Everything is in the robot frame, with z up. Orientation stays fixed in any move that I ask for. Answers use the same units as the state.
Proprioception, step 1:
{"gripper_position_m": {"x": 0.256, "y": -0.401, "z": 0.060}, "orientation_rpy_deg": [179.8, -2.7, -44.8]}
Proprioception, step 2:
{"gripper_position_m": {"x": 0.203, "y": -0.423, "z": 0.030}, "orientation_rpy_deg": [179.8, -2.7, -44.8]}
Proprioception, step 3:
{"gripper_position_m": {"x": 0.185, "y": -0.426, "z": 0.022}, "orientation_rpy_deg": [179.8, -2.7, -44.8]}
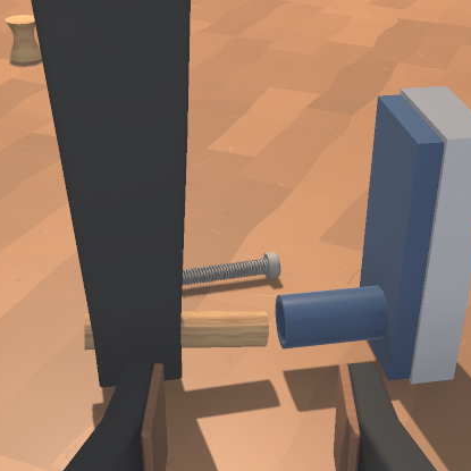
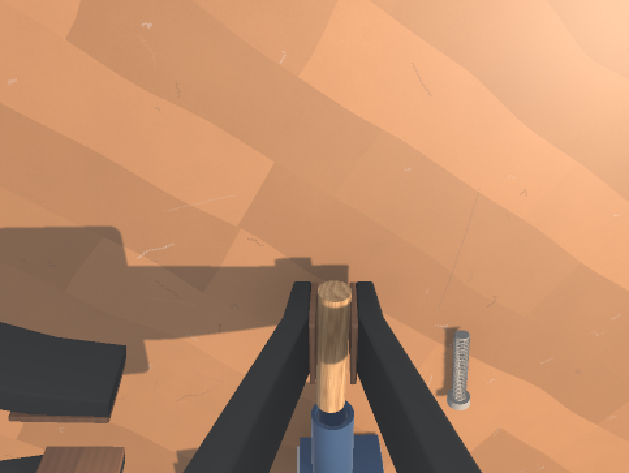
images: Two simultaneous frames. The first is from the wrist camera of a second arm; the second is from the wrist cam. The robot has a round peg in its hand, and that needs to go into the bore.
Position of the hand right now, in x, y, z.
{"x": 0.185, "y": -0.426, "z": 0.022}

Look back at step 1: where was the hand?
{"x": 0.256, "y": -0.401, "z": 0.060}
